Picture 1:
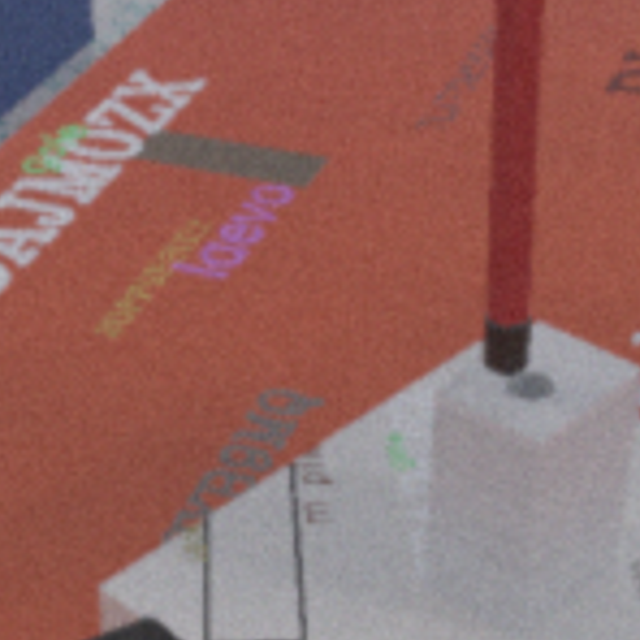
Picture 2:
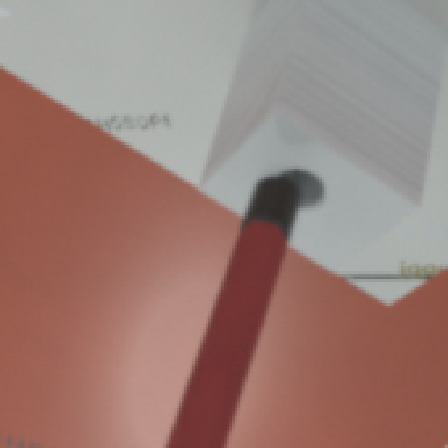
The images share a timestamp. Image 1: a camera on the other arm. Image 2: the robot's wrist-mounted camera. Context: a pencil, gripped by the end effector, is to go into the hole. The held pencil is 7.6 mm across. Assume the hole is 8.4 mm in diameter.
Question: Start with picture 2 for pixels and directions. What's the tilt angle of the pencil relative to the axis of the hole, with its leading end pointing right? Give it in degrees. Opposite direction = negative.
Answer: +3
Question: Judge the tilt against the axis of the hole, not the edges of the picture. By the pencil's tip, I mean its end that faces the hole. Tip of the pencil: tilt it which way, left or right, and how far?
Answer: 3° to the left
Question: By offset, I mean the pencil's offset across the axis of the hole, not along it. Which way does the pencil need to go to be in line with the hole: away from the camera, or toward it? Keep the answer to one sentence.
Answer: It needs to go away from the camera.
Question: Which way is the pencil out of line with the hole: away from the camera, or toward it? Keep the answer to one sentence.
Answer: It is out of line toward the camera.
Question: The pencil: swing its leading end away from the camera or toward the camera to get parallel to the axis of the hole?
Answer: toward
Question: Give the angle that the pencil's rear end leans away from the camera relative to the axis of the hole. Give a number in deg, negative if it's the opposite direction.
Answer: -2
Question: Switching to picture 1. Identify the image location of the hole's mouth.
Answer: (530, 382)
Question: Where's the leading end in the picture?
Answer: (505, 366)
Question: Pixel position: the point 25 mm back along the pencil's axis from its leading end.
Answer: (510, 237)
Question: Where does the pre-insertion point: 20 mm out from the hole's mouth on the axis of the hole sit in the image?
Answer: (540, 280)
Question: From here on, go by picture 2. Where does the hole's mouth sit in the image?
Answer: (297, 191)
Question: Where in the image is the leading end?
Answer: (278, 190)
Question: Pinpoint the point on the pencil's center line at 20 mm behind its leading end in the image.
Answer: (248, 283)
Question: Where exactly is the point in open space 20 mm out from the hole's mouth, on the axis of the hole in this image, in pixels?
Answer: (274, 286)
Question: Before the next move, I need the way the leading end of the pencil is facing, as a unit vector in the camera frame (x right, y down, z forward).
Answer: [0.32, -0.80, 0.51]
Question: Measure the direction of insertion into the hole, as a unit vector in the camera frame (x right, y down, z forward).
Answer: [0.27, -0.83, 0.49]
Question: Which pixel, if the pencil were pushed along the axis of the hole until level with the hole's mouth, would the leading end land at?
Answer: (284, 170)
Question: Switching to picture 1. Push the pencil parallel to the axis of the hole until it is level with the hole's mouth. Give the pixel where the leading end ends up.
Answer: (504, 388)
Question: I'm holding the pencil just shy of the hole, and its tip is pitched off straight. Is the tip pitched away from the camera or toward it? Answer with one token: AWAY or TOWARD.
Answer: AWAY
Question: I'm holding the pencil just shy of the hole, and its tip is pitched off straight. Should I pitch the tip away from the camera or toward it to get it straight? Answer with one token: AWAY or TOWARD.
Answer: TOWARD
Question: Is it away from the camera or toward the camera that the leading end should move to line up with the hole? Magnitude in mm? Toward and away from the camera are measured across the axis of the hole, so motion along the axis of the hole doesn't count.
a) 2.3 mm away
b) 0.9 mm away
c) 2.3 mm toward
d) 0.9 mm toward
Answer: a
